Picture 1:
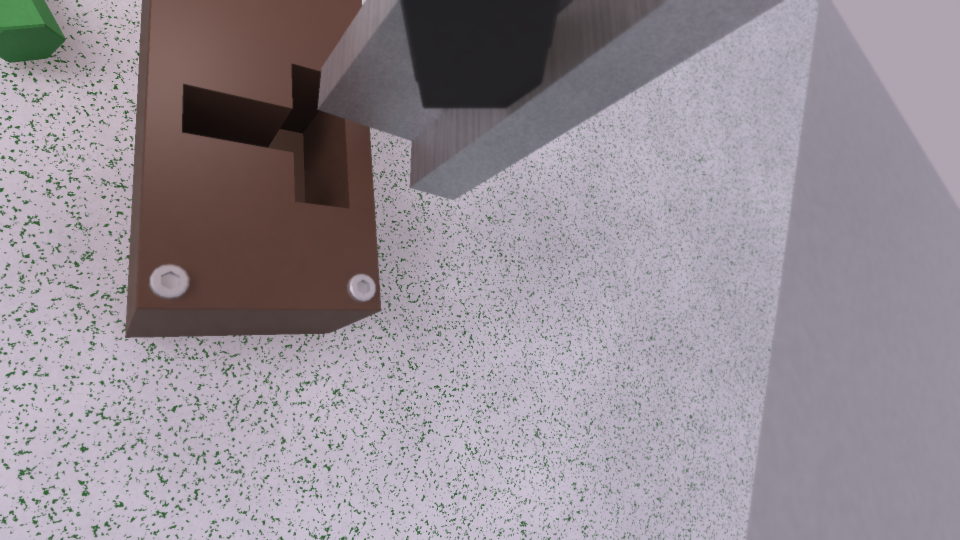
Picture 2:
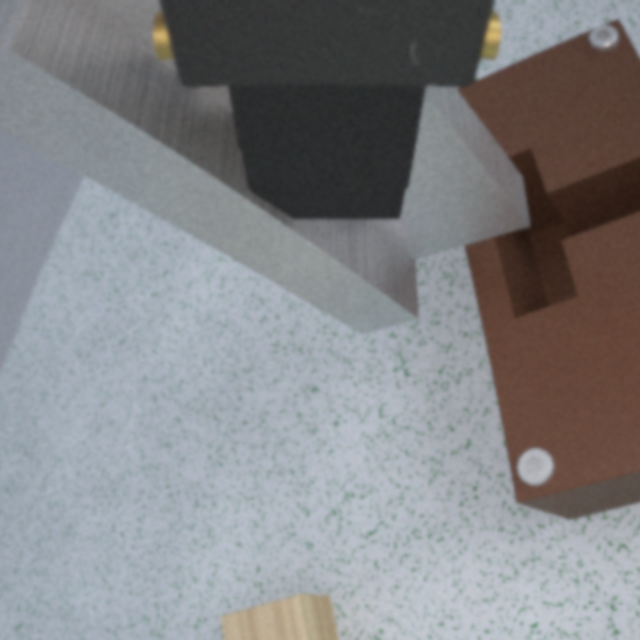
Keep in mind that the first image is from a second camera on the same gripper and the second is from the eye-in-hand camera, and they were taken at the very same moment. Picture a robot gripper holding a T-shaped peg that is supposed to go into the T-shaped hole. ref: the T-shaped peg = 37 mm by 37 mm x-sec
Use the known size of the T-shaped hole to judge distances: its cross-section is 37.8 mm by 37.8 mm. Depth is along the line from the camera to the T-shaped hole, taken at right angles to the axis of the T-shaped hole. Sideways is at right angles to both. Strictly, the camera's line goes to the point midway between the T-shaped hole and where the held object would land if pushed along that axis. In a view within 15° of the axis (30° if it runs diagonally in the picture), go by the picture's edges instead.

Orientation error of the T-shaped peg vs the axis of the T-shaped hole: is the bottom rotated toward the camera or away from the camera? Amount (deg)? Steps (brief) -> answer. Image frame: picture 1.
Bottom at (390,116)
10 mm back along its center line: (409,97)
If it were straight, that would be at (409,96)
The difference has a component of 0.5 px toward the camera
At about 3.15 px/mm, that's 0.5 / 3.15 = 0.2 mm
Its tail end leans asin(0.2 / 10) = 1° that way, so its bottom points away from the camera
Answer: 1° away
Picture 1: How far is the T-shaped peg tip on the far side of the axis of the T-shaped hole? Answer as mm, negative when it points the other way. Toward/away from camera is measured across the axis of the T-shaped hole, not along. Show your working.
Picture 1: bottom at (390,116), T-shaped hole at (271,125)
Picture 2: bottom at (441,230), T-shaped hole at (577,207)
Let g be the gap along the axis, d the offset away from picture 1's camera, and s the offset to the right in picture 1
s ≈ 20.3 mm
In picture 1 it looks 17.5 mm out along the axis: 0.53 g + 0.84 d - 0.11 s = 17.5
In picture 2 it looks 9.9 mm out along the axis: 0.54 g - 0.6 d + 0.58 s = 9.9
Solving: g = 13.3 mm, d = 15.1 mm
Answer: +15.1
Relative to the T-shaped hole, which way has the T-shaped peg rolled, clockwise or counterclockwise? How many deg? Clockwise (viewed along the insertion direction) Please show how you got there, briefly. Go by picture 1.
Across its bottom, its midline runs from (323,92) to (448,137)
Matched to the T-shaped hole, that would run from (322,100) to (448,130)
So it's rolled about 6° clockwise
Answer: 6° clockwise
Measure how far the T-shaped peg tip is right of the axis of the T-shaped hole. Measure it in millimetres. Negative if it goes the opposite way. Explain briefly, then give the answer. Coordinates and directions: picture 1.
Bottom at (390,116), T-shaped hole at (271,125)
Gap along the axis ≈ 13.3 mm
Pushed straight in, it lands at (368,139)
Its miss has a component of 85.2 px right
Scale that way ≈ 4.19 px/mm
Offset = 85.2 / 4.19 = 20.3 mm
Answer: +20.3
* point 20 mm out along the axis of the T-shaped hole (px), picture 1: (296,82)
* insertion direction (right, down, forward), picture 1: [-0.58, 0.25, 0.78]
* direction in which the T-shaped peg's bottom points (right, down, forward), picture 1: [-0.58, 0.22, 0.78]
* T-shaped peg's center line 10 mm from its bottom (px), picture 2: (417,207)
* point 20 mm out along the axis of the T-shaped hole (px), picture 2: (544,156)
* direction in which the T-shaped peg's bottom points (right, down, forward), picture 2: [0.58, 0.22, 0.78]
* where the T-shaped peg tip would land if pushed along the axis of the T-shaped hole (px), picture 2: (469,257)
